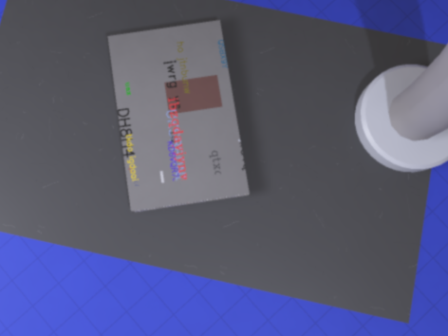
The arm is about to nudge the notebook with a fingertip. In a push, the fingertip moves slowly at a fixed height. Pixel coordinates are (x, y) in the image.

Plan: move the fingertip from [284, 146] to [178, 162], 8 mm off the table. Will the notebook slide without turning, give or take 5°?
No

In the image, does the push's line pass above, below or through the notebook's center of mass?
Below it

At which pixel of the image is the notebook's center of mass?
[176, 114]

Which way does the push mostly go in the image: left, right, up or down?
left
